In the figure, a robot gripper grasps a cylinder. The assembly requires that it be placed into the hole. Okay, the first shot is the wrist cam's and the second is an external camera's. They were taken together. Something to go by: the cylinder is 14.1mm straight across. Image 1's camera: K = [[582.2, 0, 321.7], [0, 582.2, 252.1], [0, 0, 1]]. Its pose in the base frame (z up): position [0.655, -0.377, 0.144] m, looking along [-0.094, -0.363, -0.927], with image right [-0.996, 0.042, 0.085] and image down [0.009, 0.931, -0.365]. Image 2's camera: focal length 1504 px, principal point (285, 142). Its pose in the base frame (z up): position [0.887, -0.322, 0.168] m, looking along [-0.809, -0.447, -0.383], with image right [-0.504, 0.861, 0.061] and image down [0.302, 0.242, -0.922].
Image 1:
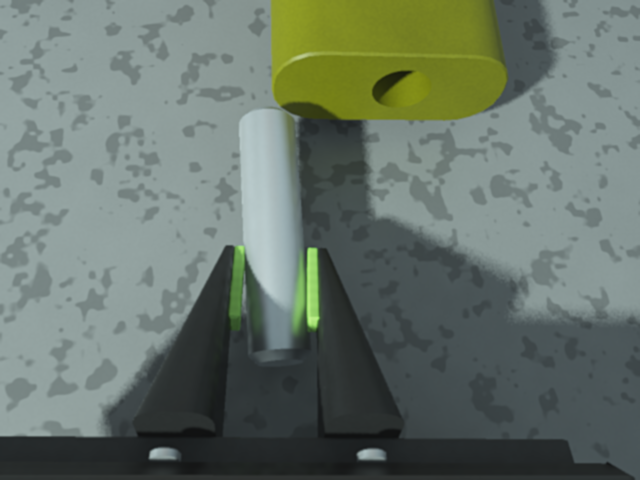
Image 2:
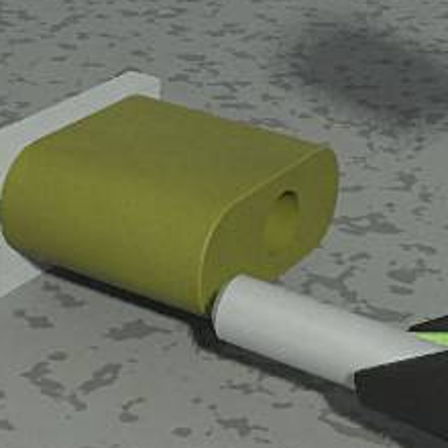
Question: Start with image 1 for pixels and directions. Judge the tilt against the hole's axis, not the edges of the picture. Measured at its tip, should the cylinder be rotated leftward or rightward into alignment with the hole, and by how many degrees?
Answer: Rightward, 2°

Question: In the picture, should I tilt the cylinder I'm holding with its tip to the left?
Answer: No

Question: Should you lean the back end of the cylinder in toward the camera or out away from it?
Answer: toward

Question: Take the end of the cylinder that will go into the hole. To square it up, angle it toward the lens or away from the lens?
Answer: Away from the lens

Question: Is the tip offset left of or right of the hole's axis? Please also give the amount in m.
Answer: left, 0.035 m

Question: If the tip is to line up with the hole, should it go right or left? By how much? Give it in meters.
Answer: right, 0.035 m

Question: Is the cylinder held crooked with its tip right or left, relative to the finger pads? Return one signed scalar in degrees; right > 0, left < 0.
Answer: -5
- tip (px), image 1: (267, 117)
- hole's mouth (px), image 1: (401, 89)
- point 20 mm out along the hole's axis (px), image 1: (409, 157)
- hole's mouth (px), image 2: (281, 223)
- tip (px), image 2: (224, 304)
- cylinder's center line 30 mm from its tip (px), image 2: (355, 351)
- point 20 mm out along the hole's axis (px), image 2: (360, 247)
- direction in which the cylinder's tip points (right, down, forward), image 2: [-0.88, -0.27, 0.40]
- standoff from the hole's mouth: 0.007 m
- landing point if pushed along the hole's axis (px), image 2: (196, 294)
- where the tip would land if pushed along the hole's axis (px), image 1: (266, 94)

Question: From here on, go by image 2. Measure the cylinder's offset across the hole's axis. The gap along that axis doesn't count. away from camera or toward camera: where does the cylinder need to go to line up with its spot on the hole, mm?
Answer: away from camera, 28 mm

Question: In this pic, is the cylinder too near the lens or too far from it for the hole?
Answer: Too near
